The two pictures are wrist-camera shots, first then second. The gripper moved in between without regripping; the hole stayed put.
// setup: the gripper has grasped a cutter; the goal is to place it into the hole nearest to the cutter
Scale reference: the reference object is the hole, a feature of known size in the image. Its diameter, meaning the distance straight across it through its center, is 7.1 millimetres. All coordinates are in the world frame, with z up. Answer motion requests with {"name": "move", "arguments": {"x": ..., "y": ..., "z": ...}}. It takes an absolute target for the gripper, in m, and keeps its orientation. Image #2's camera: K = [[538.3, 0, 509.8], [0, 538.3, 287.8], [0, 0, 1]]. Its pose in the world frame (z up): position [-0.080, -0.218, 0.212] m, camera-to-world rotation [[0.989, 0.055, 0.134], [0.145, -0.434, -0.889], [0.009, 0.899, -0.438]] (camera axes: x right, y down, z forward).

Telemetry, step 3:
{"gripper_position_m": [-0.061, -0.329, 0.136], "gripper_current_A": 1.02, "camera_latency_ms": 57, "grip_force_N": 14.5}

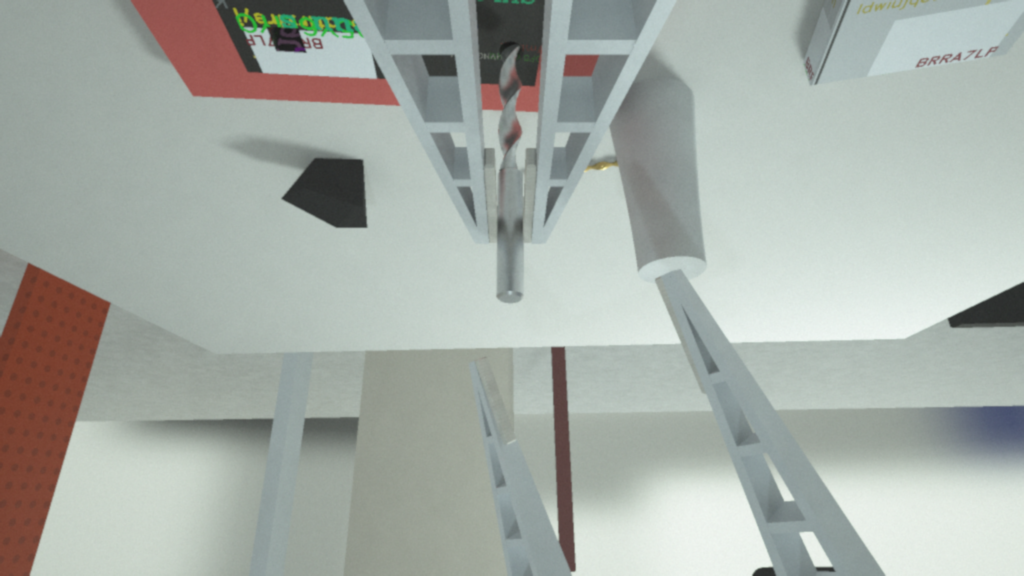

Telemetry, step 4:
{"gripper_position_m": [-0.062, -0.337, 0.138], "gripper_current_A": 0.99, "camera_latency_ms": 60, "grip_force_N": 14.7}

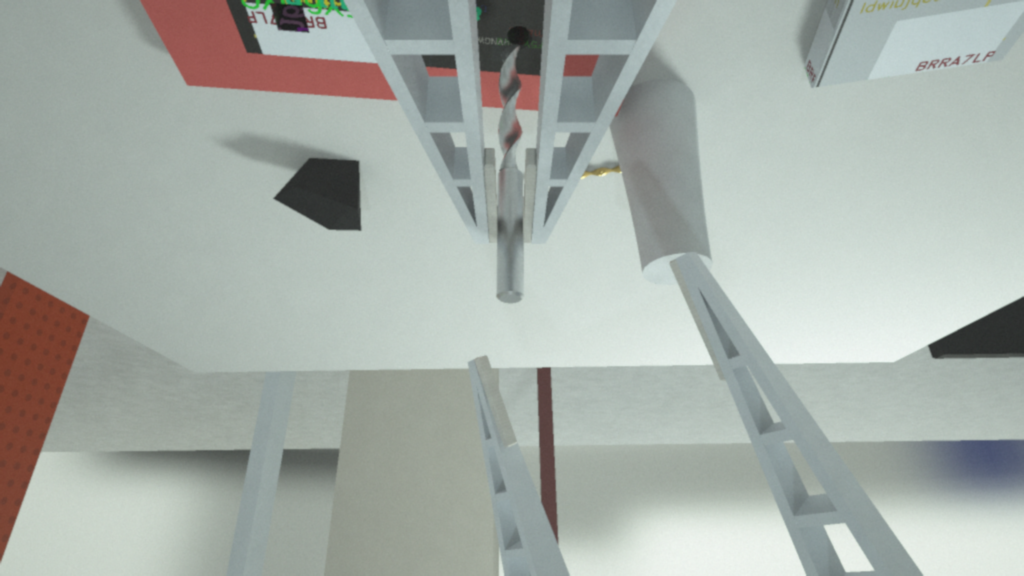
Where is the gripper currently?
[-0.062, -0.337, 0.138]
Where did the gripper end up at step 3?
[-0.061, -0.329, 0.136]
